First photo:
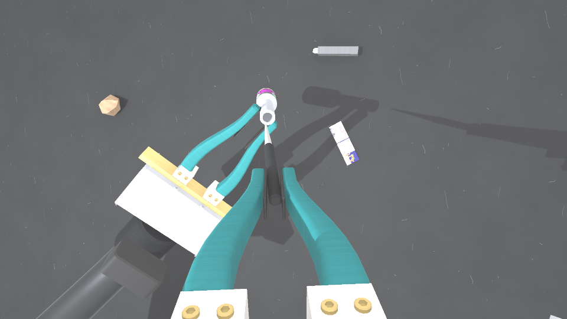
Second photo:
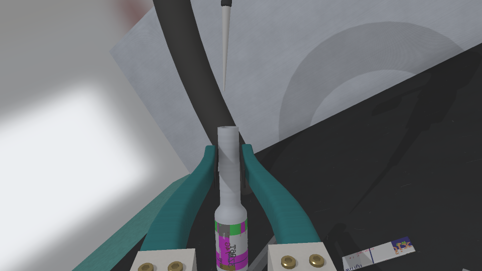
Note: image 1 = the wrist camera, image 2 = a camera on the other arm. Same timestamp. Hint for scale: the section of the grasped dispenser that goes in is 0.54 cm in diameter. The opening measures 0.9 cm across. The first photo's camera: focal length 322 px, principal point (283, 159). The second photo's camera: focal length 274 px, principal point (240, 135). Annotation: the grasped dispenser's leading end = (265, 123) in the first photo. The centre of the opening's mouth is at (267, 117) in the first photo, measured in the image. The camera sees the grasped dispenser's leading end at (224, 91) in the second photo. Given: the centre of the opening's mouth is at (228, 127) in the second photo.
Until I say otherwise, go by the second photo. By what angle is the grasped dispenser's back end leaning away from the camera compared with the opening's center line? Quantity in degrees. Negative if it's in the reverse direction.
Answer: -1
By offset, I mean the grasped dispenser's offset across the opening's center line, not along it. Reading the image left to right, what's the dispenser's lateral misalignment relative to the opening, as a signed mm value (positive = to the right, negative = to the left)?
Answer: -1.9 mm
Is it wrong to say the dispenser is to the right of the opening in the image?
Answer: Yes
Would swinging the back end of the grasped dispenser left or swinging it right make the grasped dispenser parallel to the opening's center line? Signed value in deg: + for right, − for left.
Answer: -3
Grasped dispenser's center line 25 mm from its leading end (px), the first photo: (267, 133)
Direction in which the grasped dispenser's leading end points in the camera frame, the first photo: [-0.09, -0.42, 0.90]
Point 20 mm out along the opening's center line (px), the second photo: (227, 96)
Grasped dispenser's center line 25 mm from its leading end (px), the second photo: (225, 50)
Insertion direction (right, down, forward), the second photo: [0.02, 0.99, 0.13]
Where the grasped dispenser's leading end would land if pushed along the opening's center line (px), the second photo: (225, 127)
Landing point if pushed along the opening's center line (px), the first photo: (265, 116)
